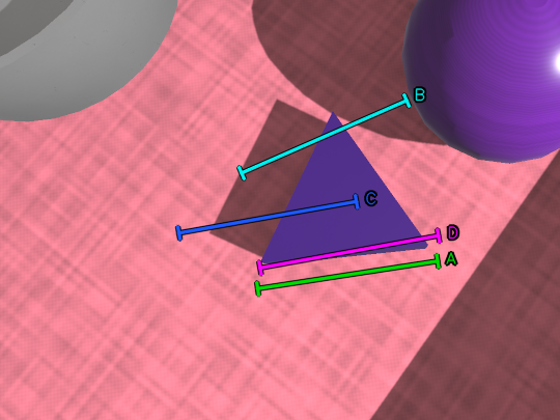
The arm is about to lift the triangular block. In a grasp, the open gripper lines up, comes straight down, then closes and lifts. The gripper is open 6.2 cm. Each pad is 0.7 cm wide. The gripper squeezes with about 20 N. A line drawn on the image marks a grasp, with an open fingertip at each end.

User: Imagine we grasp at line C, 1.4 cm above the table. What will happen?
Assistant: A finger hits the triangular block on the way in.
